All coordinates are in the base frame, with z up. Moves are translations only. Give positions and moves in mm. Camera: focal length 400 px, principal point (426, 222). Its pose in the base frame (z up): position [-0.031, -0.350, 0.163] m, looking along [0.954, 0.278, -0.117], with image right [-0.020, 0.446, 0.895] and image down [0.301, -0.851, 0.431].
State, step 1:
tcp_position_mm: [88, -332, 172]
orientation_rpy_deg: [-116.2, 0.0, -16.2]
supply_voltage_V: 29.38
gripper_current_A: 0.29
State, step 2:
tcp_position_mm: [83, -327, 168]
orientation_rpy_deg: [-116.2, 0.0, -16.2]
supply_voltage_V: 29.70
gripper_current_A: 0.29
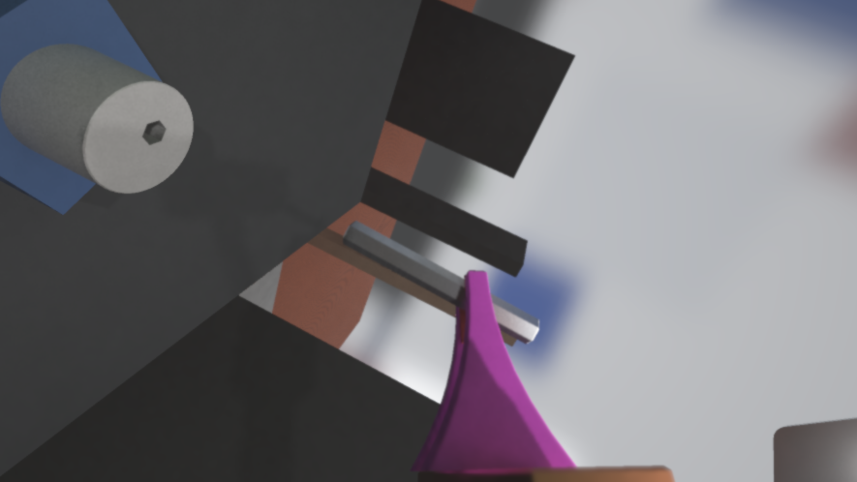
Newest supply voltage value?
29.70 V

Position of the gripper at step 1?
[88, -332, 172]

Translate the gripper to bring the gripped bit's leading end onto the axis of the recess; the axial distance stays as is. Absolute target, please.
[83, -326, 168]
